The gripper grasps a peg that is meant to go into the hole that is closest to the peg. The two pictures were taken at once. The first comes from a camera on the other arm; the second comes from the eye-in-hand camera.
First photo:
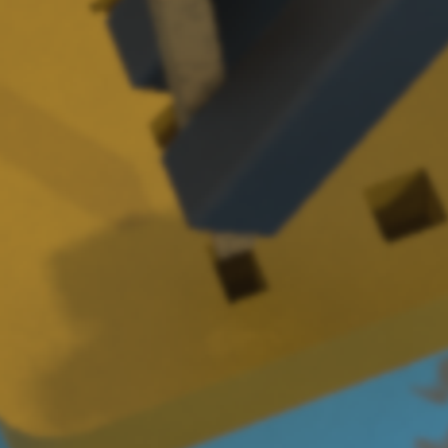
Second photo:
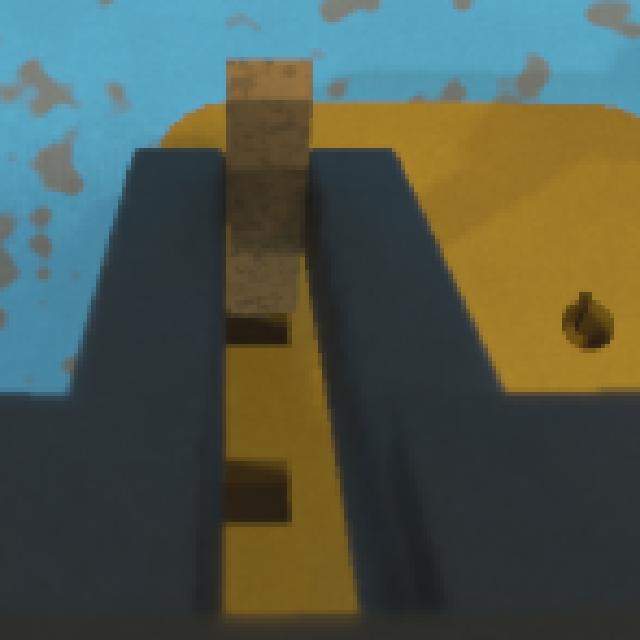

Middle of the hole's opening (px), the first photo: (237, 267)
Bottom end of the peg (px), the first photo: (226, 224)
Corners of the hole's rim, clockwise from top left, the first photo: (204, 245), (245, 230), (270, 289), (228, 305)
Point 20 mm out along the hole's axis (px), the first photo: (216, 170)
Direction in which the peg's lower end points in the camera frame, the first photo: [0.01, 0.50, 0.87]
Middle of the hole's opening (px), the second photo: (255, 326)
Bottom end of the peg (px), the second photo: (262, 297)
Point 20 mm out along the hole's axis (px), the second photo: (258, 253)
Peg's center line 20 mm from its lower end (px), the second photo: (265, 216)
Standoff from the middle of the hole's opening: 8.4 mm
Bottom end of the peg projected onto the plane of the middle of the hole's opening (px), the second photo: (261, 326)
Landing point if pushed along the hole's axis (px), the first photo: (235, 263)

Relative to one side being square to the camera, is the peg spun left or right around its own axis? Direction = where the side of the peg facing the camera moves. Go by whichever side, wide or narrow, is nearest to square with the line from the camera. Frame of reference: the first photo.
Right
